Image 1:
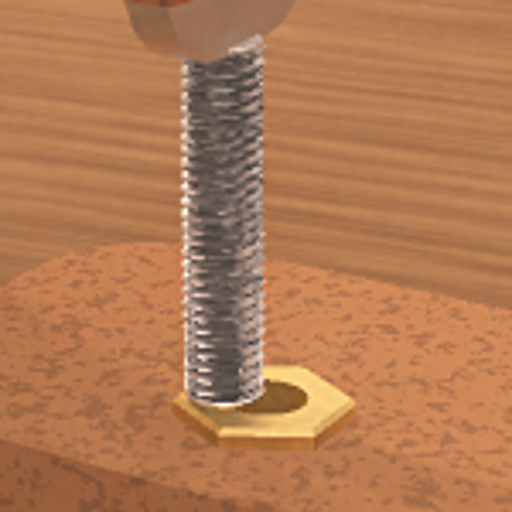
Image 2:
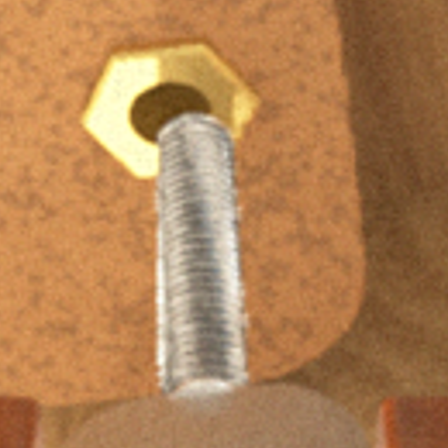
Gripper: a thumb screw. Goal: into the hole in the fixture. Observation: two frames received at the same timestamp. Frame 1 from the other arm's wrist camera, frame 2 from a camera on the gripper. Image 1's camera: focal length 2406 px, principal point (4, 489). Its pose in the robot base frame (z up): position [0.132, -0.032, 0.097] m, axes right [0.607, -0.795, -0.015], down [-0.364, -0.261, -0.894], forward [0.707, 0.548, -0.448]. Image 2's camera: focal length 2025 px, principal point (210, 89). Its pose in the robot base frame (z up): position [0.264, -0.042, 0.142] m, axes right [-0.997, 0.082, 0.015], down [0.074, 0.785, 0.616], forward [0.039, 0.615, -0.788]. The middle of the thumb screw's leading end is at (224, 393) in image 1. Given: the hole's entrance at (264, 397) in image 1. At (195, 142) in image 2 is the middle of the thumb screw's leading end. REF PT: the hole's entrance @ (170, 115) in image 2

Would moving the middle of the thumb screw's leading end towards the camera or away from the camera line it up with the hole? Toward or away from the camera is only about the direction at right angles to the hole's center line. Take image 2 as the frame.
towards

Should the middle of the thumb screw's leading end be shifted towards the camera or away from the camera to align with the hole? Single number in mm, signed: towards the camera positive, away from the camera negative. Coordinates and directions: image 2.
2.4

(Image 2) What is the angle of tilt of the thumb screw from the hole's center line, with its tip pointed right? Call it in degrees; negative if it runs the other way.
-1.1

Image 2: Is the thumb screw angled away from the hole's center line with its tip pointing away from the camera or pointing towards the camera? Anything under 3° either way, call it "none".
none

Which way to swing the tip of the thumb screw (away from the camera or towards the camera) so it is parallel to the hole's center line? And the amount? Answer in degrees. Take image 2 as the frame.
away, 1.4°
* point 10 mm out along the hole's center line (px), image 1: (269, 271)
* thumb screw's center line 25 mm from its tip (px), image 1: (222, 68)
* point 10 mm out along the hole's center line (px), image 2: (169, 203)
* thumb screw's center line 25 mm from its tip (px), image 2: (205, 388)
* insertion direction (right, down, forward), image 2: [-0.01, -0.62, 0.79]
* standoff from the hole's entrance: 0.2 mm
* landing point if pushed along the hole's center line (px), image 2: (195, 139)
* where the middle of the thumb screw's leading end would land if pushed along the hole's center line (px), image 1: (223, 396)
